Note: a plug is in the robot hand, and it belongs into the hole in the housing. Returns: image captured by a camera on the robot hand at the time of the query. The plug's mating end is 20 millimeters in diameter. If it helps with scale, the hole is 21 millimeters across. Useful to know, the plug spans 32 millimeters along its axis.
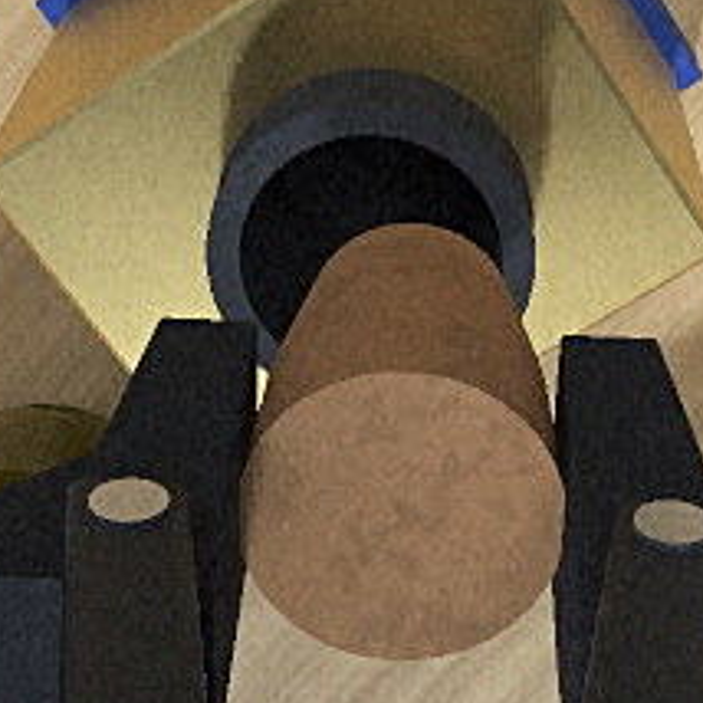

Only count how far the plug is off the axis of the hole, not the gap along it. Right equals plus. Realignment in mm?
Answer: -3.4 mm
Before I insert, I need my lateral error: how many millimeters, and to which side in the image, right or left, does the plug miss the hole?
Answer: 3.4 mm, right
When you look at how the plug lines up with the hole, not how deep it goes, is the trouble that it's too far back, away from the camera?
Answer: Yes
